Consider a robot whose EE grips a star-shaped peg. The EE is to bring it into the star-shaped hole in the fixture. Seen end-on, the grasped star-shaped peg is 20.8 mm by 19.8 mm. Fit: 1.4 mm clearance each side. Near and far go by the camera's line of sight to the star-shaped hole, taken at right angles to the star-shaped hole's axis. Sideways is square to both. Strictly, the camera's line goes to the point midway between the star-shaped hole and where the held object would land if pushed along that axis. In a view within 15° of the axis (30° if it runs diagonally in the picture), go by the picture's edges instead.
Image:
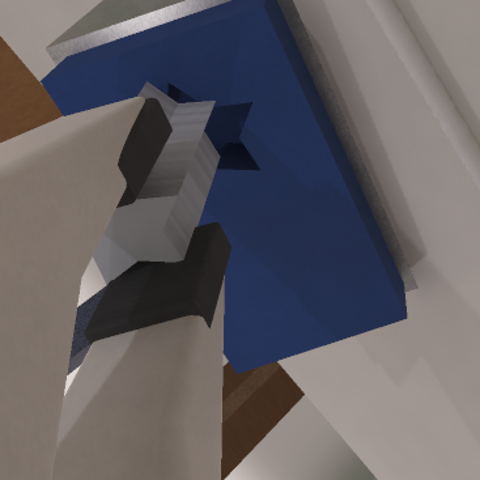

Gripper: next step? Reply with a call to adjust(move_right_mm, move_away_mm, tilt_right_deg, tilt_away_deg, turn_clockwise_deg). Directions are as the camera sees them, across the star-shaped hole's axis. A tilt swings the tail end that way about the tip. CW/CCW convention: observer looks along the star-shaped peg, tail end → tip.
adjust(6.0, 0.6, -1, 0, -4)
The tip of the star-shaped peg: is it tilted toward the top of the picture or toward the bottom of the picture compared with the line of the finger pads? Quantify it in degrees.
1° up
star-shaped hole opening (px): [201, 139]
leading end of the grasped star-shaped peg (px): [171, 129]
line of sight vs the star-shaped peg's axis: 32°
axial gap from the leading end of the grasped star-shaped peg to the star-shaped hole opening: 1 mm
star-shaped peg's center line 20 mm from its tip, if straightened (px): [140, 187]
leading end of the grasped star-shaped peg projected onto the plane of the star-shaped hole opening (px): [173, 125]
